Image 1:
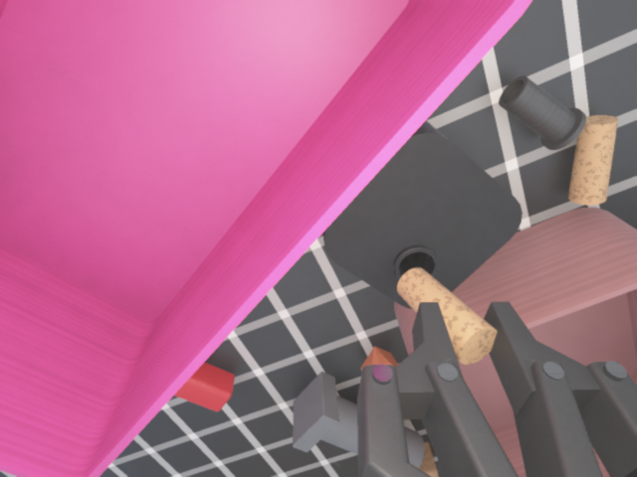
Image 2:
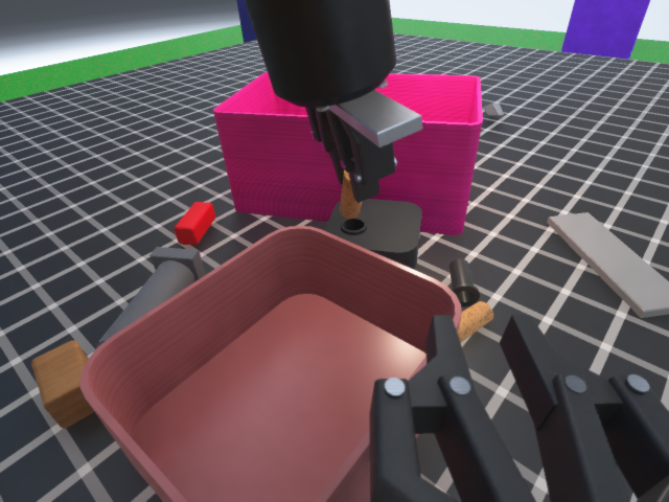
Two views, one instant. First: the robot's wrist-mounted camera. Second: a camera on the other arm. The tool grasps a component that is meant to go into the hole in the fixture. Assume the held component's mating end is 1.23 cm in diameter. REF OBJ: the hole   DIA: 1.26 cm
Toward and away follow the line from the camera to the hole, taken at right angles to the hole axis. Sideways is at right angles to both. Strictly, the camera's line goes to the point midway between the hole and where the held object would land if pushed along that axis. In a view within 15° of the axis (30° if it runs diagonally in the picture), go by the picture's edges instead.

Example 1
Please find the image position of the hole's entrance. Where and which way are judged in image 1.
(416, 267)

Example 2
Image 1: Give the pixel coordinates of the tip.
(411, 282)

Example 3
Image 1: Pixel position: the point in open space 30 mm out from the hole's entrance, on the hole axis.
(442, 324)

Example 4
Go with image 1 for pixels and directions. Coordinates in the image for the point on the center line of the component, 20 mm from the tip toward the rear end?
(451, 320)

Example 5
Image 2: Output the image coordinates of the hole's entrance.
(353, 224)

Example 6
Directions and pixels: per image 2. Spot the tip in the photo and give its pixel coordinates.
(349, 210)

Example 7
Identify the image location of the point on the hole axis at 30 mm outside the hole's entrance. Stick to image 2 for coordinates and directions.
(352, 178)

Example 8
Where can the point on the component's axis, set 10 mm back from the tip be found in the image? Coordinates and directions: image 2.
(351, 199)

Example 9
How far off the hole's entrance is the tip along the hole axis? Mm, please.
8 mm

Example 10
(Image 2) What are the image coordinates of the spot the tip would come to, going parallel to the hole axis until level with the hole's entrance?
(349, 222)

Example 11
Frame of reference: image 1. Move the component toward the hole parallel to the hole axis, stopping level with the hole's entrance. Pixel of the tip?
(406, 269)

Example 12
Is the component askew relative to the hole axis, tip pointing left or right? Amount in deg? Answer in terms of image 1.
18° left

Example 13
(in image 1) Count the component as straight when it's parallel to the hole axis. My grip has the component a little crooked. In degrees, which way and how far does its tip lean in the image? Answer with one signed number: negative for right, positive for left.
18°

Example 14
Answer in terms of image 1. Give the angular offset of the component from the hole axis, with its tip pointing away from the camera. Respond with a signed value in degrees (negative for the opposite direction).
-11

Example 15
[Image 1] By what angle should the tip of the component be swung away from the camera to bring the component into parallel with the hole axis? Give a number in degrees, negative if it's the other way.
+11
